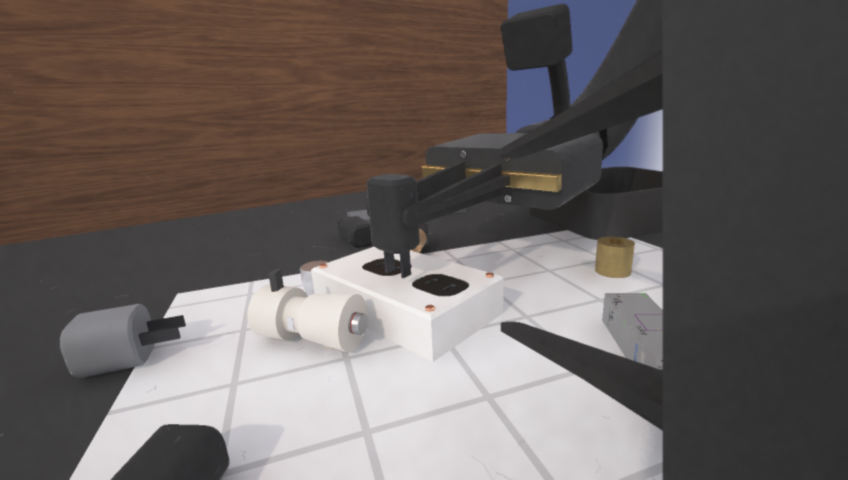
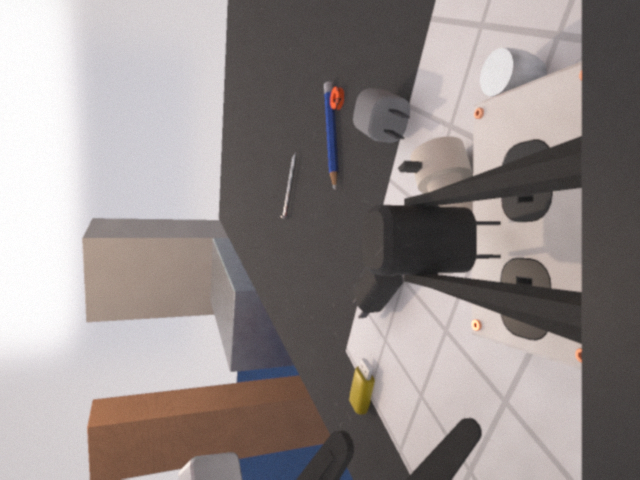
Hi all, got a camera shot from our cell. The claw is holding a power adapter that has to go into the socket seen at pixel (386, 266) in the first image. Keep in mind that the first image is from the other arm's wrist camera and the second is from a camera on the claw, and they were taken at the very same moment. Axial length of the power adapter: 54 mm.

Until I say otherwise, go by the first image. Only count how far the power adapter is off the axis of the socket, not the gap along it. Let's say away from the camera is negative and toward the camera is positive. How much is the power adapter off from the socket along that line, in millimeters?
+23.2 mm

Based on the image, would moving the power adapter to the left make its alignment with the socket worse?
No

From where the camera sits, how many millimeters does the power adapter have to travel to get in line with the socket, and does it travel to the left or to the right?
6.2 mm, to the left
